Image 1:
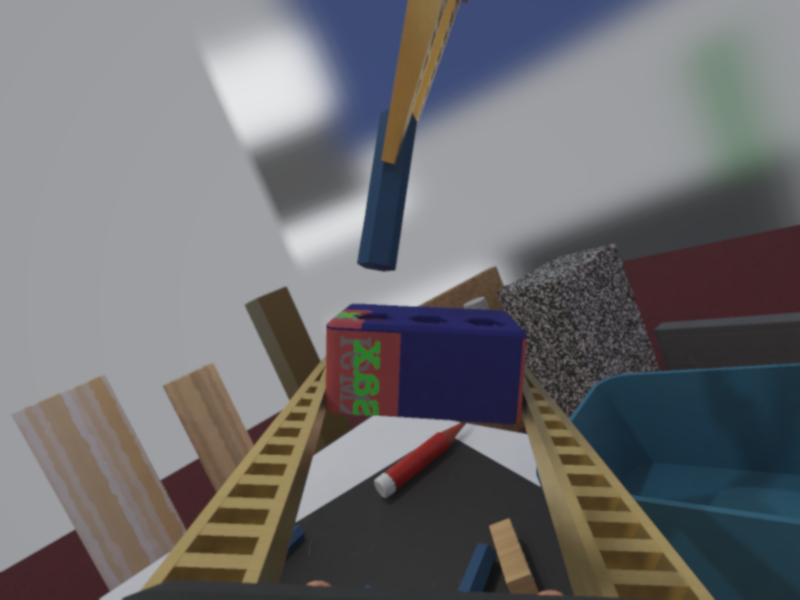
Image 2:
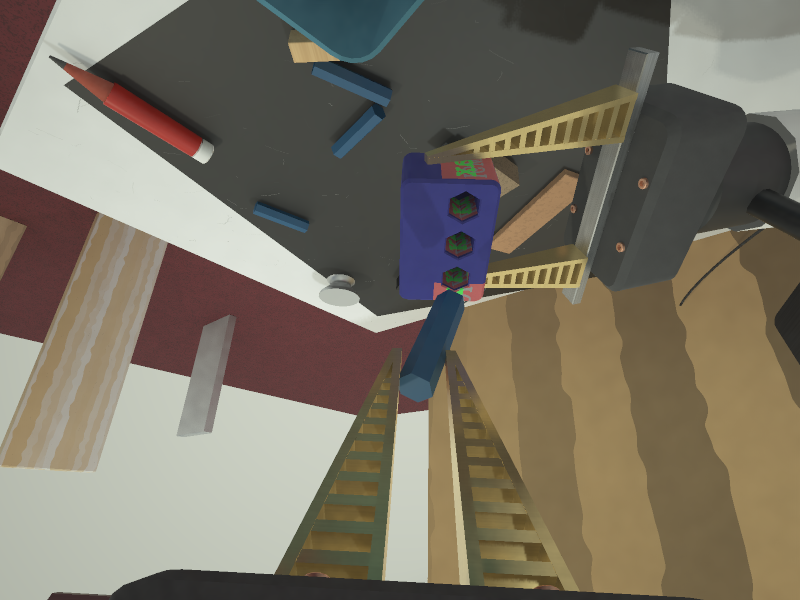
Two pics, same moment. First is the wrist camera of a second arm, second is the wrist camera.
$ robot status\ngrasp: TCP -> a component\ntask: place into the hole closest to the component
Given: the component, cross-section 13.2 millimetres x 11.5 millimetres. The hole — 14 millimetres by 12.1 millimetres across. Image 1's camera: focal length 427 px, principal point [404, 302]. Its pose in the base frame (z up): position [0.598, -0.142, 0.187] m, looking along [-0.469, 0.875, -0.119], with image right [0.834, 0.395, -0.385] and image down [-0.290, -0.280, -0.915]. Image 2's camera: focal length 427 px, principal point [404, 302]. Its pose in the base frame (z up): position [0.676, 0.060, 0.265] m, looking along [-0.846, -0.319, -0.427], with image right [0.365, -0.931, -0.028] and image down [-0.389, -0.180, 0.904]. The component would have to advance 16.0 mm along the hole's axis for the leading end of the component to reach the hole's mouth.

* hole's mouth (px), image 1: [374, 316]
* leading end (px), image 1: [376, 267]
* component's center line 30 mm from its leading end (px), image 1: [389, 182]
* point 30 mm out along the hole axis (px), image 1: [377, 224]
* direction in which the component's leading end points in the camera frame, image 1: [-0.14, 0.98, -0.13]
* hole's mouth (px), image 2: [455, 279]
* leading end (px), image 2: [450, 302]
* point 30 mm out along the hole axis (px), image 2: [460, 323]
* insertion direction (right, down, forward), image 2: [0.03, -0.64, 0.77]
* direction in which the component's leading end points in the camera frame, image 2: [0.31, -0.54, 0.78]
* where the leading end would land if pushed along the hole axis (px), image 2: [449, 279]
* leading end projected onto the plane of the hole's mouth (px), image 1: [375, 314]
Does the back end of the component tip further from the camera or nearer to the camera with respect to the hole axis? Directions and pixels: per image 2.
nearer
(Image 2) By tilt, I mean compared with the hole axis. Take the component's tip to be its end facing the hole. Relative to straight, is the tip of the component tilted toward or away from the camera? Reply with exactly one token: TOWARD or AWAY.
AWAY
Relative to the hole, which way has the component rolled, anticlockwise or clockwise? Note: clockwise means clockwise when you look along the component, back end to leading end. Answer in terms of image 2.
anticlockwise
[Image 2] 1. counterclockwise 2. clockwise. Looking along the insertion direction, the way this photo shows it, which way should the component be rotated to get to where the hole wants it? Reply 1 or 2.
2
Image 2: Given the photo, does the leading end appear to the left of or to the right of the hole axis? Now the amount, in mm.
left, 3.1 mm
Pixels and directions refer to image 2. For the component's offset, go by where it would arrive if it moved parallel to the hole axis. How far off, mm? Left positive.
3.1 mm
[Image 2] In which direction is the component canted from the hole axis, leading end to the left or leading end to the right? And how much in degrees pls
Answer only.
right, 15.5 degrees
